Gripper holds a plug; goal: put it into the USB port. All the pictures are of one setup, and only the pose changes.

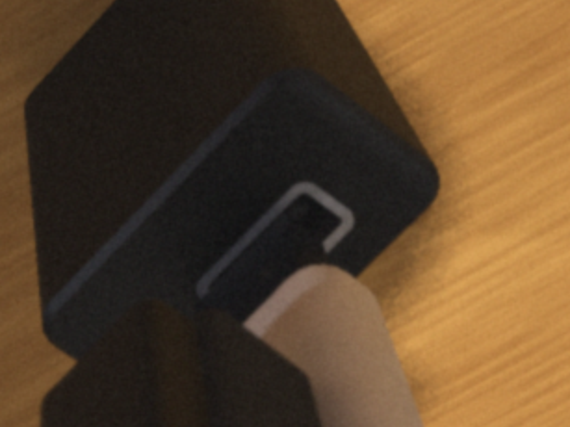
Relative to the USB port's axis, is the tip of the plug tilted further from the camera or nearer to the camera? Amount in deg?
further, 5°

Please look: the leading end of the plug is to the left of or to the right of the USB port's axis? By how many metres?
left, 0.002 m

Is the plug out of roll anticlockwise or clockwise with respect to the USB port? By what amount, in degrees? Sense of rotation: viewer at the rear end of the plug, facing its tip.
anticlockwise, 1°

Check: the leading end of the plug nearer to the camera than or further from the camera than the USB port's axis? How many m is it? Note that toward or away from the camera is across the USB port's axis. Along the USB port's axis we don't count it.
further, 0.001 m
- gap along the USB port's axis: 0.000 m

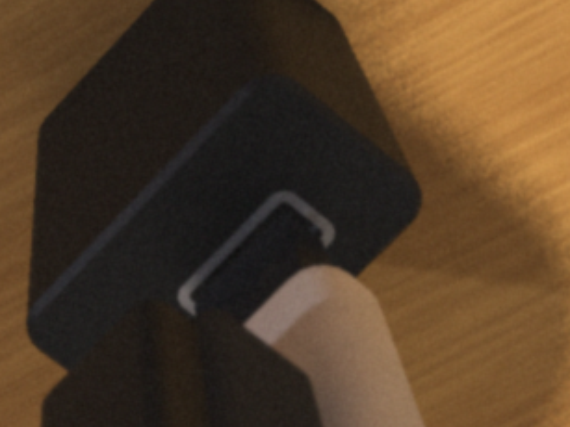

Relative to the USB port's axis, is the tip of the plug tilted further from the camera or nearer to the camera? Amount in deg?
0°

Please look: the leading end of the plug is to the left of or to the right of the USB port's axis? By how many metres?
0.000 m

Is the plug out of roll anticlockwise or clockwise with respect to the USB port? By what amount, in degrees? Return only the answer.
0°

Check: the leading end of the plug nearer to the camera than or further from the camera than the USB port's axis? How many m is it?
0.000 m
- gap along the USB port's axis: 0.001 m

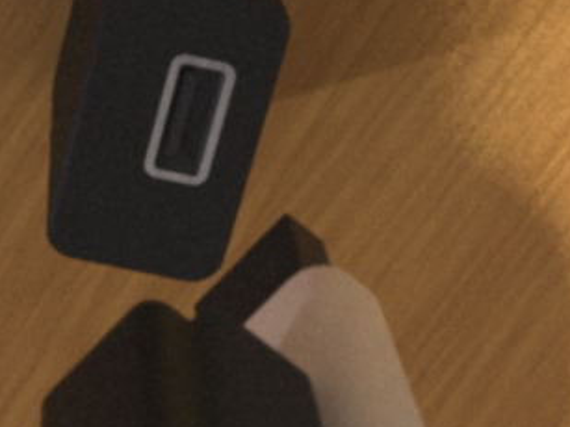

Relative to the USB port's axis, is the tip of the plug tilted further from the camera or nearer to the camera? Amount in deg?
0°

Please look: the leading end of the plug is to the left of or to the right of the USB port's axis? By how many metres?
right, 0.003 m

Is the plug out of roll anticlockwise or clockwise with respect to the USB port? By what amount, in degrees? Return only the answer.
clockwise, 27°

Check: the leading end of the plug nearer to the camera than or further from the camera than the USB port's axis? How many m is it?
further, 0.002 m
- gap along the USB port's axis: 0.029 m
